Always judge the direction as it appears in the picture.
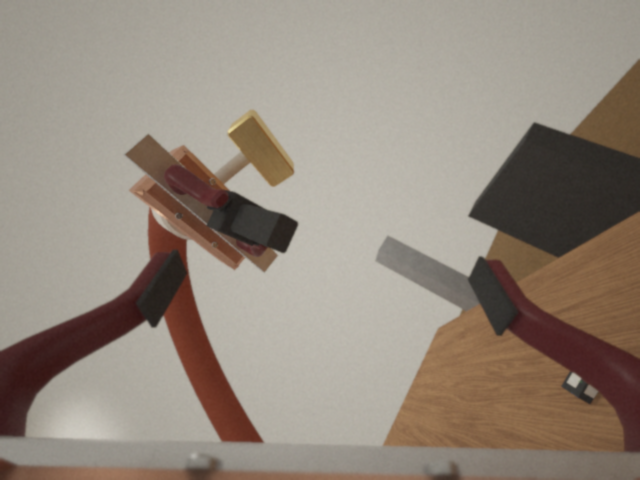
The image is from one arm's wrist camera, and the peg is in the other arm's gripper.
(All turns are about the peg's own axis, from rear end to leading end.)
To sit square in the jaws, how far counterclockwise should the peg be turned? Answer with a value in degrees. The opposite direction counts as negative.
-17.2
